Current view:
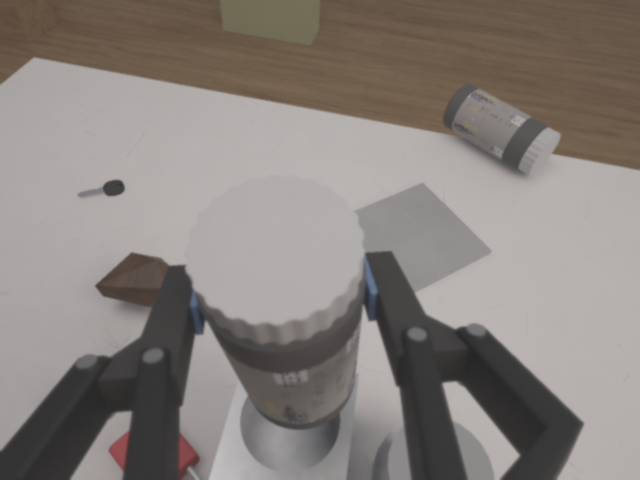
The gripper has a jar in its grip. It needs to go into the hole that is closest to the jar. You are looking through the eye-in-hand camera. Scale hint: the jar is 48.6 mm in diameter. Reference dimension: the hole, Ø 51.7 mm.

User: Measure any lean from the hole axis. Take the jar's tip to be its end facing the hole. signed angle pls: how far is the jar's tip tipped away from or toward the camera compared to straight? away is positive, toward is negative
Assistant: +5°
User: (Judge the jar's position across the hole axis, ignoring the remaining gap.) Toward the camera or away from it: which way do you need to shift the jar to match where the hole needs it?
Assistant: Toward
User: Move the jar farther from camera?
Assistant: No
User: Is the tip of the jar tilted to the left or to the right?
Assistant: The tip is tilted to the right.
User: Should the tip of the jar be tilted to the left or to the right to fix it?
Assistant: The tip should be tilted to the left.
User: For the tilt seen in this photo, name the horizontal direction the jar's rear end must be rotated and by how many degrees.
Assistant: Right, 5°
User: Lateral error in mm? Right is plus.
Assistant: 4 mm
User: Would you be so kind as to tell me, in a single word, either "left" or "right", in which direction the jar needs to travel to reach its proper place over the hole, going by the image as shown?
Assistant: left
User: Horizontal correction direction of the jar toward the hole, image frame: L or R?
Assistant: L
